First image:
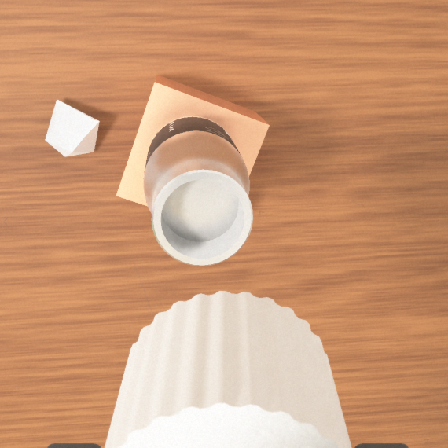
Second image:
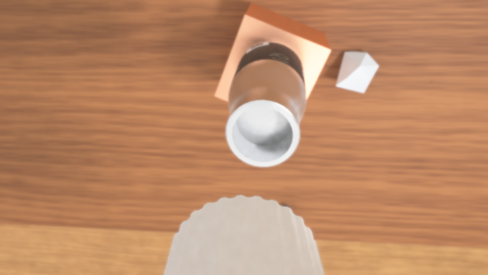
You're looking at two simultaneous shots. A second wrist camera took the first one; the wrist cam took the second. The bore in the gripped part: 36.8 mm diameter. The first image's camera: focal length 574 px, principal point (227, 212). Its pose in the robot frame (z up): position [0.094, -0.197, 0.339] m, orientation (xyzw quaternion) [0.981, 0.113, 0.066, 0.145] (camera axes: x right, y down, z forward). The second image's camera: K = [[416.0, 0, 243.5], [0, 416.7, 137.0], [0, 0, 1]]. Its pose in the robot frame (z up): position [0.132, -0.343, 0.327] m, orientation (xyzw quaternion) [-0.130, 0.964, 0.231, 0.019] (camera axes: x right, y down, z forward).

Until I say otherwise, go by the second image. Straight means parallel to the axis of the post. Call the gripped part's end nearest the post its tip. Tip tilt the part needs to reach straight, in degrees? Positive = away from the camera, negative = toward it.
-5°

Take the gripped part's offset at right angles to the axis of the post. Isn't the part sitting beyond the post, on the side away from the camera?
No

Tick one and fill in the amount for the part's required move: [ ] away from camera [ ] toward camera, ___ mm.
Away from camera, 5 mm

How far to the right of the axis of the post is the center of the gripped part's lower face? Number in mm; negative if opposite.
-1

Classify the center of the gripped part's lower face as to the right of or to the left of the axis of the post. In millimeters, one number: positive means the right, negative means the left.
-1

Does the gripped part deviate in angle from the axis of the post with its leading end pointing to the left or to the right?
Left

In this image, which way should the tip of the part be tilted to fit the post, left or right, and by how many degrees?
Right, 5 degrees
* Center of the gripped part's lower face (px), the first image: (227, 379)
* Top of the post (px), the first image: (202, 219)
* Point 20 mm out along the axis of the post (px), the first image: (206, 239)
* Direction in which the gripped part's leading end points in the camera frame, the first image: [0.00, -0.37, 0.93]
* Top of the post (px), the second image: (262, 135)
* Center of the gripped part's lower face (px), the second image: (244, 259)
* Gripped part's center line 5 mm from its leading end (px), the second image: (244, 271)
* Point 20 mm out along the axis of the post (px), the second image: (259, 155)
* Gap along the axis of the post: 90 mm
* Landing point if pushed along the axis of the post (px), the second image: (262, 126)
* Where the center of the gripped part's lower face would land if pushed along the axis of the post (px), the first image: (203, 232)

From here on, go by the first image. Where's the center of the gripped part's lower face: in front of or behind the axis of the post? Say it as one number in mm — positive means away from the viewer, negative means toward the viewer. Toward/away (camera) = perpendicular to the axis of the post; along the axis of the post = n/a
5
